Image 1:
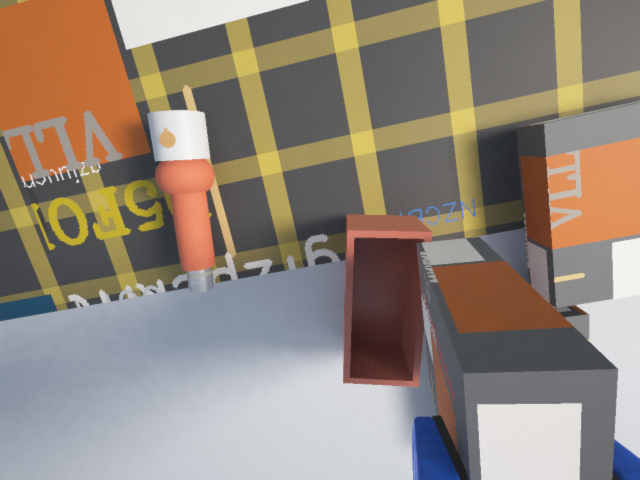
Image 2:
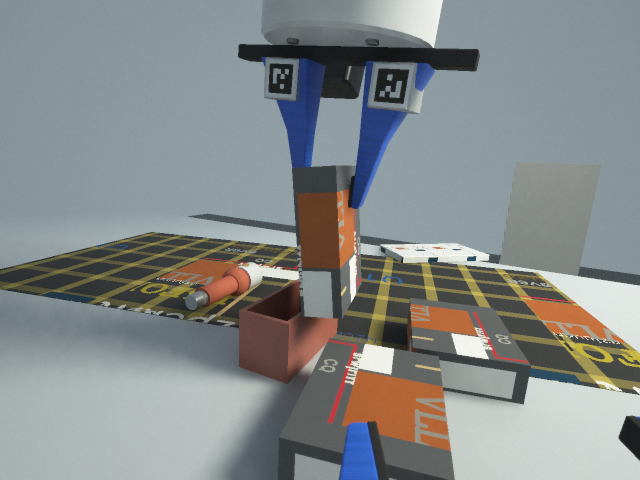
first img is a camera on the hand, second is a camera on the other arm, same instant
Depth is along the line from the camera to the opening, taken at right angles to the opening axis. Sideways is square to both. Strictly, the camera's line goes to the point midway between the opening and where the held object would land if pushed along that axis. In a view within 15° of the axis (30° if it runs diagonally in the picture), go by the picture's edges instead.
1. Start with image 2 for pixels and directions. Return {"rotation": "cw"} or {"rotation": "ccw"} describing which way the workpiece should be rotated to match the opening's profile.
{"rotation": "cw"}

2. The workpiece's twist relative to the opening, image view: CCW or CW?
CCW

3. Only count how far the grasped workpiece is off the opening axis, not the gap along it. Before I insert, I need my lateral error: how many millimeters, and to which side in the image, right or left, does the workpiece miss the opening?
21 mm, right

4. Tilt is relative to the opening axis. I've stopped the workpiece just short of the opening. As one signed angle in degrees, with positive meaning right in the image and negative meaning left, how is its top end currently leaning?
-6°

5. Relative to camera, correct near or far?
Far

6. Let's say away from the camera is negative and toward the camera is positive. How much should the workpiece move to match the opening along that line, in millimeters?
-7 mm

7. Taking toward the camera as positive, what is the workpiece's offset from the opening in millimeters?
7 mm

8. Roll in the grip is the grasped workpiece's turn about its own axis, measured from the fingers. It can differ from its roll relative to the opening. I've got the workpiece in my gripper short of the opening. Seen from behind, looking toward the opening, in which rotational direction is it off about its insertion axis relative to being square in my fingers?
Counter-clockwise

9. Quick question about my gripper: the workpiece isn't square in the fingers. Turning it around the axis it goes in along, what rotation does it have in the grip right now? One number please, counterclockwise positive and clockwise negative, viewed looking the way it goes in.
9°

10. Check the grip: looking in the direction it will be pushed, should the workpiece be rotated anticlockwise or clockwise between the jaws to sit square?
It should be rotated clockwise between the jaws.
